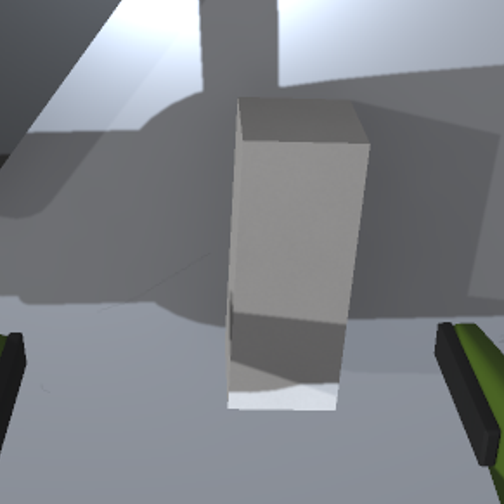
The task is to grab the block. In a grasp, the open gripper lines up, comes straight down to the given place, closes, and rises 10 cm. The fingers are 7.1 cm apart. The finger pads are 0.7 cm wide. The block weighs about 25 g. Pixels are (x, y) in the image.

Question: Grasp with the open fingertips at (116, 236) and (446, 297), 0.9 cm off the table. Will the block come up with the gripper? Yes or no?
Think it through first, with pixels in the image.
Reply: Way in: clear.
The fingers overlap it by 1.0 cm from their tips.
Width at the pads: 2.3 cm
Once gripped, the pads press on it about 10° from head-on.
Weight: about 25 g
Center of mass: (287, 257), 0.3 cm horizontally from the middle of where it's gripped
The pads can hold that.
Answer: Yes
